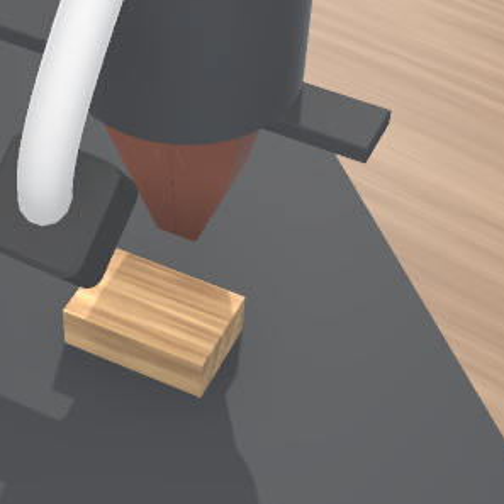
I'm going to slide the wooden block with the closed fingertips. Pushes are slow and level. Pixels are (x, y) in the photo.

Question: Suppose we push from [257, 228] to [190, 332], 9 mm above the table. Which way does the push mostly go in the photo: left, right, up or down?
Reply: down

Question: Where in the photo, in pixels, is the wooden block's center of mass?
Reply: [154, 319]

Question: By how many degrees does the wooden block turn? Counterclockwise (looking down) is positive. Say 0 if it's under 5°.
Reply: -19
